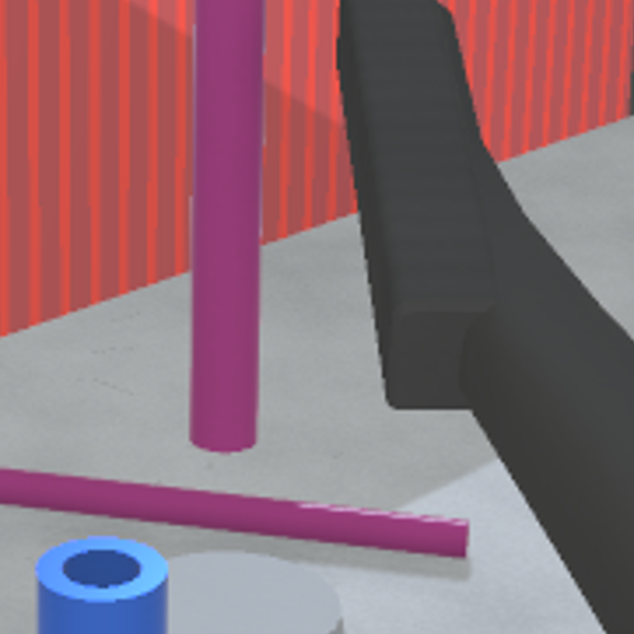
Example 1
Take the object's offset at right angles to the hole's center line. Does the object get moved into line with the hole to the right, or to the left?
left
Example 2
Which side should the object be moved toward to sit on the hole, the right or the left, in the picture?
left
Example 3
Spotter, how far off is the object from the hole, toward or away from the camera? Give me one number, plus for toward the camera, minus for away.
-18.6 mm
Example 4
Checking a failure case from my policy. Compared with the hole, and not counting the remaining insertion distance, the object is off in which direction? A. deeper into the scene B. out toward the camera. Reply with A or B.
A
